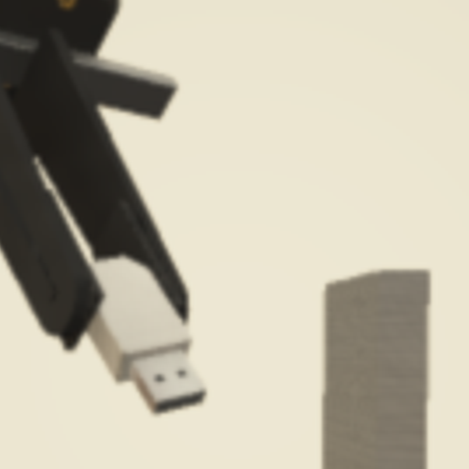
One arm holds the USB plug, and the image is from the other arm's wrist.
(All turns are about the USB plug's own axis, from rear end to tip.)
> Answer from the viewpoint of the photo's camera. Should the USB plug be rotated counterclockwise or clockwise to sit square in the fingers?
Clockwise
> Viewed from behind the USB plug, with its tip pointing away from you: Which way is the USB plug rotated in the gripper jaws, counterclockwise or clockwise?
Clockwise
